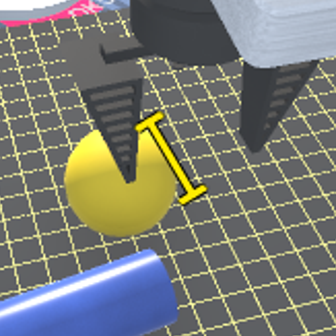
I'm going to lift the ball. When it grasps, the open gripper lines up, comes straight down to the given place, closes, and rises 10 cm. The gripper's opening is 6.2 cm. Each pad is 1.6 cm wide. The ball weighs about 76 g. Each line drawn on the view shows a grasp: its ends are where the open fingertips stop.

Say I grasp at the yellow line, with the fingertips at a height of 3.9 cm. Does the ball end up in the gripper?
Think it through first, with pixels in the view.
Open fingertips: (149, 121) and (192, 194)
Way in: clear.
The fingers overlap it by 1.4 cm from their tips.
They meet a corner or a slope.
That's too steep for friction to hold.
Answer: No
